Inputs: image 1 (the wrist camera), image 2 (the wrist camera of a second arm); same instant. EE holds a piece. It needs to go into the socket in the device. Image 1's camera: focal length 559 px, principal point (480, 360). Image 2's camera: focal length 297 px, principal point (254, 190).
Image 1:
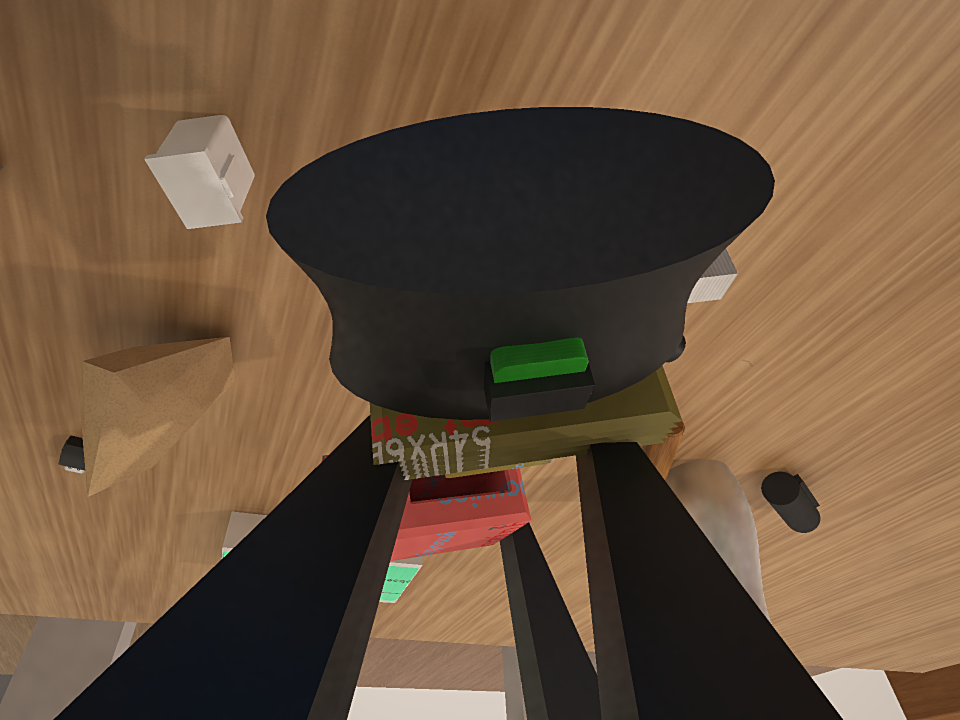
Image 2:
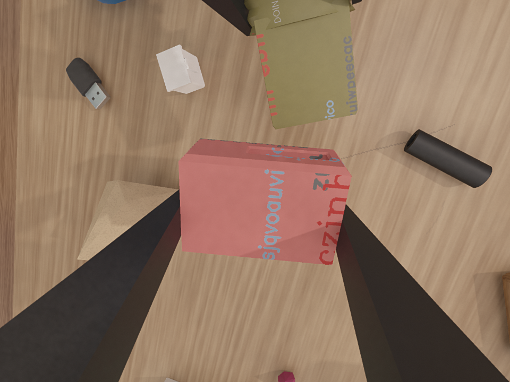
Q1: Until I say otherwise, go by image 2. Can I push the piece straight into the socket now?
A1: Not yet. Swing the piece's back end 16° right, pivoting on its tip. Roll it 3° counterclockwise, as seen from its back end. Shift the piece 6.8 mm left and 2.6 mm towards the camera. Then guide it straight in.
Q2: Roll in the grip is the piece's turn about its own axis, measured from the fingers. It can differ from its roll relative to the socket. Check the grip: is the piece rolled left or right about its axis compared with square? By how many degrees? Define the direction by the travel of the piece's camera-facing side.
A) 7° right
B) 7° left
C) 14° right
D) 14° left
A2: C
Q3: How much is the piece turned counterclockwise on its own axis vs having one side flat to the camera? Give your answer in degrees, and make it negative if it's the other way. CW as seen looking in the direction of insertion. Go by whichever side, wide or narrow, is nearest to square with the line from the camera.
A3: 3
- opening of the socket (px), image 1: (459, 480)
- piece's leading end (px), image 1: (496, 457)
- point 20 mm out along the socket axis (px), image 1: (481, 455)
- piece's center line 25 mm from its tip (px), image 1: (500, 417)
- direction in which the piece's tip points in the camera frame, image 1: [-0.02, 0.49, 0.87]
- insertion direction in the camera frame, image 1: [-0.29, 0.47, 0.83]
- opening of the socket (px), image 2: (288, 152)
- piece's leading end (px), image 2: (313, 120)
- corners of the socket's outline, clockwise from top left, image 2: (249, 146), (326, 152), (330, 159), (248, 152)
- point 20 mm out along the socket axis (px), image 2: (296, 90)
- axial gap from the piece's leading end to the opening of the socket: 10.9 mm
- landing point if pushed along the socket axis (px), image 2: (309, 152)
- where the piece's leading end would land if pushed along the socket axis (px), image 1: (483, 471)
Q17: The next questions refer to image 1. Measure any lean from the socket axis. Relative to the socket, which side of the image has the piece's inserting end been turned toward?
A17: Right
